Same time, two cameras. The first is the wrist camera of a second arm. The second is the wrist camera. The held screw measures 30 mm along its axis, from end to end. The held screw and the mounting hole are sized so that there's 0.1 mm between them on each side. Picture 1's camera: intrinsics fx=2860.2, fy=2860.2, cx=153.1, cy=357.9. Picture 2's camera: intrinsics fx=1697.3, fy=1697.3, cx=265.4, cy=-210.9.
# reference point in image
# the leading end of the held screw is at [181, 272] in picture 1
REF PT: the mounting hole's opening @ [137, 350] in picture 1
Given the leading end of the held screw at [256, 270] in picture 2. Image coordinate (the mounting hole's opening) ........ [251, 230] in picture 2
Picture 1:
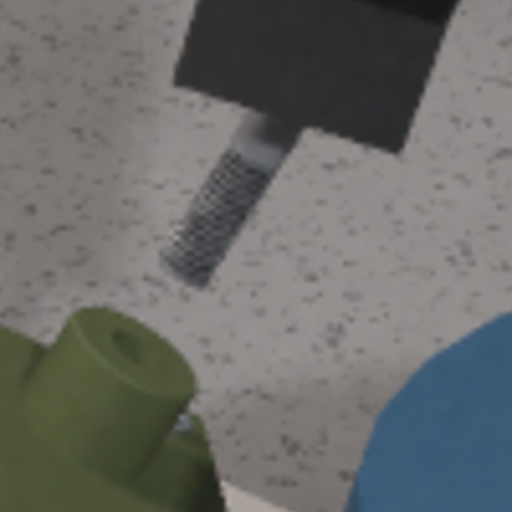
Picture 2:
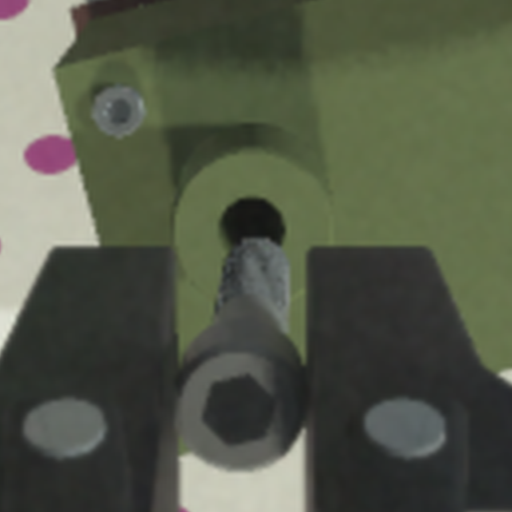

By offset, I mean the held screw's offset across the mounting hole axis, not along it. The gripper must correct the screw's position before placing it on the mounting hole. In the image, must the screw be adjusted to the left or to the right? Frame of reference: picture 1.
To the right
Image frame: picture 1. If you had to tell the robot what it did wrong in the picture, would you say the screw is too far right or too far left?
I'd say it's too far left.
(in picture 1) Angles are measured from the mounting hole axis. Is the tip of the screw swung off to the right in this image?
Yes.
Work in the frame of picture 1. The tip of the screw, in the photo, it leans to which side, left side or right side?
right
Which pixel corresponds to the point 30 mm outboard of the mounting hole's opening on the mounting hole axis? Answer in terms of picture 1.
[294, 116]
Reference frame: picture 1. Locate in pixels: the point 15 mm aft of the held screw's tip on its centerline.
[257, 151]
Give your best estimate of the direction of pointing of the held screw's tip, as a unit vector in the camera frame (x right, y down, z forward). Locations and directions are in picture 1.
[-0.50, 0.79, 0.36]
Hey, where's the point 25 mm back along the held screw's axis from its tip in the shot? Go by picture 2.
[242, 382]
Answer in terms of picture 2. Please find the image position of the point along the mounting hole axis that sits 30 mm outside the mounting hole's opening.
[244, 338]
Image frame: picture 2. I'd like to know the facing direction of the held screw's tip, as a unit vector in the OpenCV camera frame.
[0.04, -0.04, 1.00]
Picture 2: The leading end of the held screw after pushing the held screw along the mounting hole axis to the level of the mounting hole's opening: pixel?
[258, 238]
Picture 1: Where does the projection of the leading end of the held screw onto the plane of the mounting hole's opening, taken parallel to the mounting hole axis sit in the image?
[130, 348]
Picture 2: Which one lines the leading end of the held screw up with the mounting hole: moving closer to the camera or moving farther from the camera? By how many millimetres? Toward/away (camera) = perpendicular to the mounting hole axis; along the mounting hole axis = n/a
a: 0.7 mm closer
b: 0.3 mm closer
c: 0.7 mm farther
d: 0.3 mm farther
a
